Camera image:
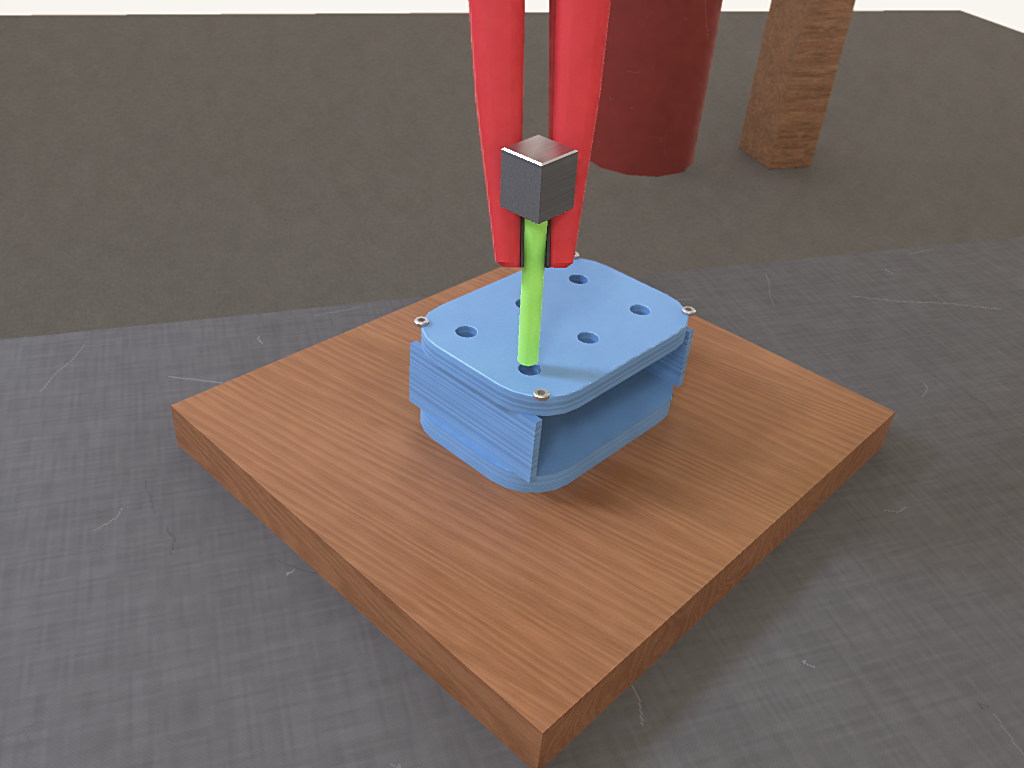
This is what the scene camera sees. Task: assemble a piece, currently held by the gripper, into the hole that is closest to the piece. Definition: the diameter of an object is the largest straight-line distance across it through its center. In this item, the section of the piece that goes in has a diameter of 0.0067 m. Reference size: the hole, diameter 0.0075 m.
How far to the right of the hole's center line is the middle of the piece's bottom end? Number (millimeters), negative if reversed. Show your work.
Tip at [527, 361], hole at [529, 368]
Gap along the axis ≈ 2.9 mm
Pushed straight in, it lands at [527, 368]
Its miss has a component of 2.5 px to the left
Scale that way ≈ 3.06 px/mm
Offset = 2.5 / 3.06 = 0.8 mm
=> -0.8

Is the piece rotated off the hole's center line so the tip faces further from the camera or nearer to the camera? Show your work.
If it were straight, the piece would be seen about 57° from end-on
It's seen about 54° from end-on
Its back end leans 57 - 54 = 3° nearer to the camera, so its tip points further from the camera
=> Further

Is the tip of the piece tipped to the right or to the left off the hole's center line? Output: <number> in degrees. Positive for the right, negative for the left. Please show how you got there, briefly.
Tip at [527, 361]
50 mm back along its center line: [535, 222]
If it were straight, that would be at [541, 219]
The difference has a component of 5.4 px to the left
At about 3.42 px/mm, that's 5.4 / 3.42 = 1.6 mm
Its back end leans asin(1.6 / 50) = 2° that way, so its tip points to the right
=> 2

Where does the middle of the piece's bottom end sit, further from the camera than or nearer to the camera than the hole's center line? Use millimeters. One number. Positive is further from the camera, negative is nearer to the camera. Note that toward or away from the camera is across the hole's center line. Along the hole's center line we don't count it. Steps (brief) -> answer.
Tip at [527, 361], hole at [529, 368]
Gap along the axis ≈ 2.9 mm
Pushed straight in, it lands at [527, 368]
Its miss has a component of 0.4 px nearer to the camera
Scale that way ≈ 1.71 px/mm
Offset = 0.4 / 1.71 = 0.2 mm
=> -0.2

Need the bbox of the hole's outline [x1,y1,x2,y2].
[518, 362, 540, 375]

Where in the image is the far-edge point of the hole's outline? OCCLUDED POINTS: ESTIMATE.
[530, 362]

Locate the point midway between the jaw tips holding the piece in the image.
[533, 267]

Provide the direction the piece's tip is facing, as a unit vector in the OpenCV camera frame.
[-0.04, 0.80, 0.60]

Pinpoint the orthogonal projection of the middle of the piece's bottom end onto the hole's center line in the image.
[530, 361]
